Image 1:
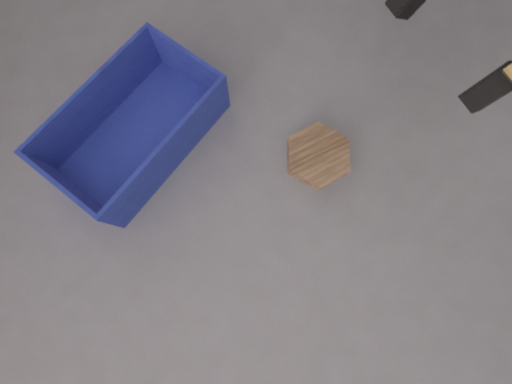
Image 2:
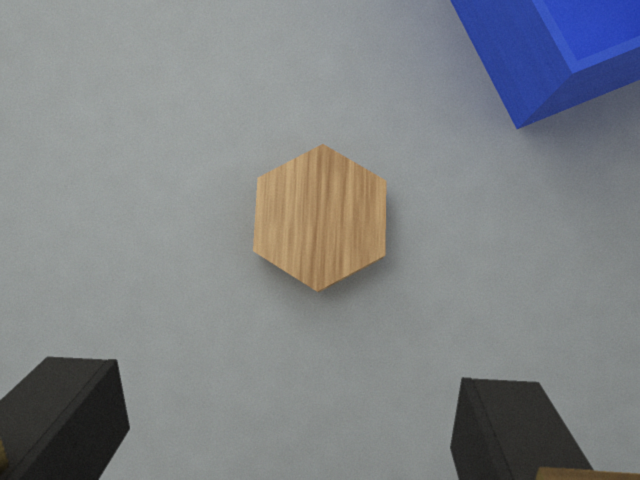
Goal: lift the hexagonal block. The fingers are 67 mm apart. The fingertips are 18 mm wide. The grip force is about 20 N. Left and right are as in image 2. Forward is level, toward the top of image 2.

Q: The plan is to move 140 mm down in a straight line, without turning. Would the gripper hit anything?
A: Yes
